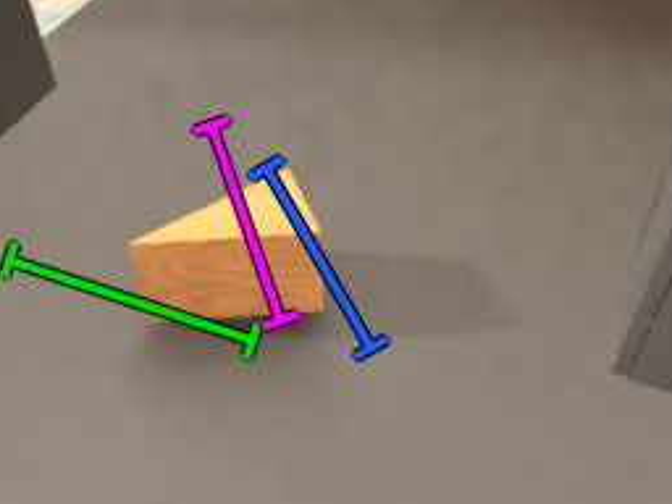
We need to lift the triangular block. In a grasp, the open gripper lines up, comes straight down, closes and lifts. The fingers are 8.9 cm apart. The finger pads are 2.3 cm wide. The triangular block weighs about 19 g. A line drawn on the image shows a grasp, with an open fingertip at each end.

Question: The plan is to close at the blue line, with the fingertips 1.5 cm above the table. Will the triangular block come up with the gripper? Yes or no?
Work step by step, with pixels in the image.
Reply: Open fingertips: (266, 168) and (371, 348)
Way in: clear.
The fingers overlap it by 2.1 cm from their tips.
Width at the pads: 3.1 cm
Once gripped, the pads press on it head-on.
Weight: about 19 g
Center of mass: (252, 255), 1.6 cm horizontally from the middle of where it's gripped
The pads can hold that.
Answer: Yes
